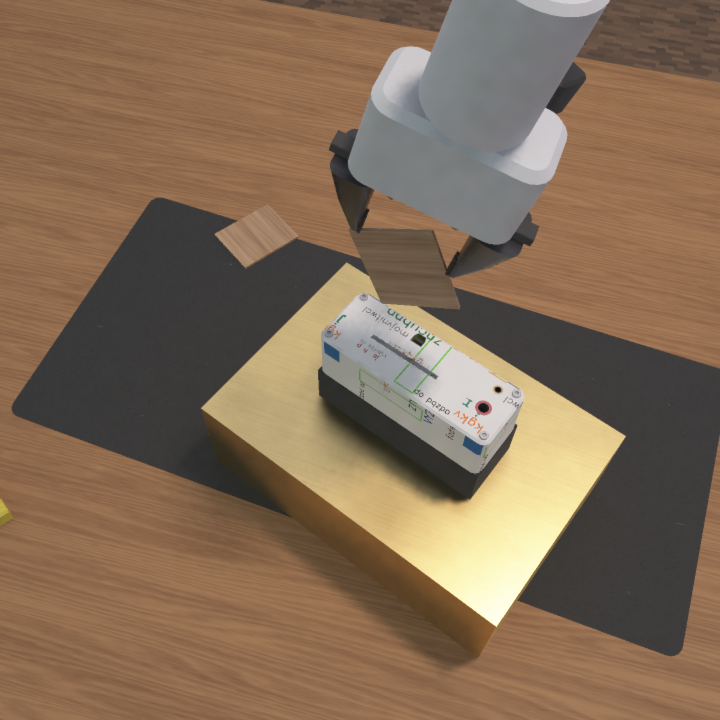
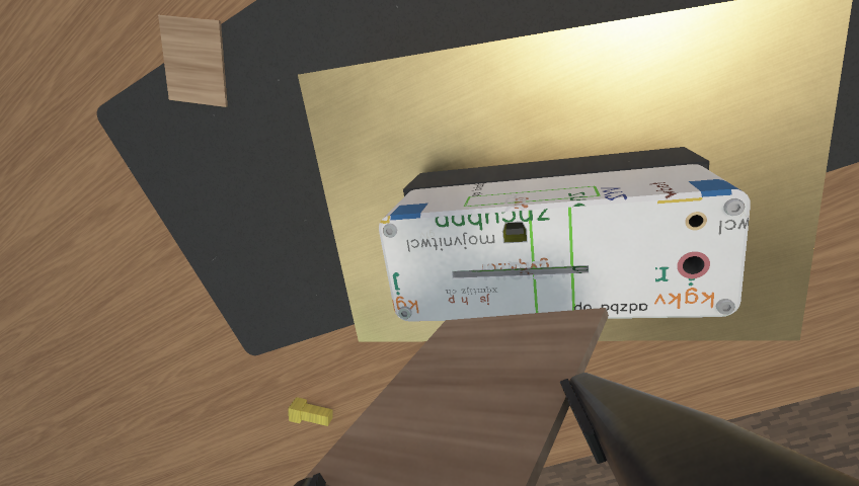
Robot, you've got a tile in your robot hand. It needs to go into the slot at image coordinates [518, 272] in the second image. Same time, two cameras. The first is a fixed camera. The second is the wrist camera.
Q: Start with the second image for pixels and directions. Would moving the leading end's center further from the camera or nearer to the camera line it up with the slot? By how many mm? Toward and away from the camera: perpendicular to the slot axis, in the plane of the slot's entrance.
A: 8 mm further
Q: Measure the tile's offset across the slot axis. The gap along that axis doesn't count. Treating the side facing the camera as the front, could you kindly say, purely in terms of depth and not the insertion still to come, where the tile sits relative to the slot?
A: In front of it
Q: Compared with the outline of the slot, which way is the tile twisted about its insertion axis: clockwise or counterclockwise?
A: It's twisted counterclockwise.
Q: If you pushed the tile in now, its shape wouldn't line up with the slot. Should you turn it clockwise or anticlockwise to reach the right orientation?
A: Turn it clockwise.
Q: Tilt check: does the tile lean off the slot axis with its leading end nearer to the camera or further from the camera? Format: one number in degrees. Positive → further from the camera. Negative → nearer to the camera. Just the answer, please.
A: -9
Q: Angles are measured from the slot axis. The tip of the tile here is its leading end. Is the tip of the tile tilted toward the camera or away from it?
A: toward
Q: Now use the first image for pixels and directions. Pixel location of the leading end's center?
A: x=420, y=305
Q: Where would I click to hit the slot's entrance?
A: x=404, y=356
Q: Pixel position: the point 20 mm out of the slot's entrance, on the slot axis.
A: x=406, y=338
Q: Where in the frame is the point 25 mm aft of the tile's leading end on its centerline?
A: x=408, y=275
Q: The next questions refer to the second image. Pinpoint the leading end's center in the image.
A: x=517, y=317
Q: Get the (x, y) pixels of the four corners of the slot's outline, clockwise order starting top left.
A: x=452, y=271, x=588, y=265, x=588, y=273, x=453, y=278
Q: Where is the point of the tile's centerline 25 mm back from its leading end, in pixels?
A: x=476, y=376
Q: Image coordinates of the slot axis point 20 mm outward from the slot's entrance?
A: x=515, y=296
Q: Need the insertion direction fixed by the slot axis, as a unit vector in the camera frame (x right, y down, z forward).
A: [0.22, -0.36, 0.91]
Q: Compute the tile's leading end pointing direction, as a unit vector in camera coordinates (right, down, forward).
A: [0.53, -0.44, 0.73]
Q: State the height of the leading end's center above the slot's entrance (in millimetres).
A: 48
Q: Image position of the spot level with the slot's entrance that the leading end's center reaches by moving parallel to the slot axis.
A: x=522, y=252
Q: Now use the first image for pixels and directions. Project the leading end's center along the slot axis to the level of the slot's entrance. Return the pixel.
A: x=414, y=349
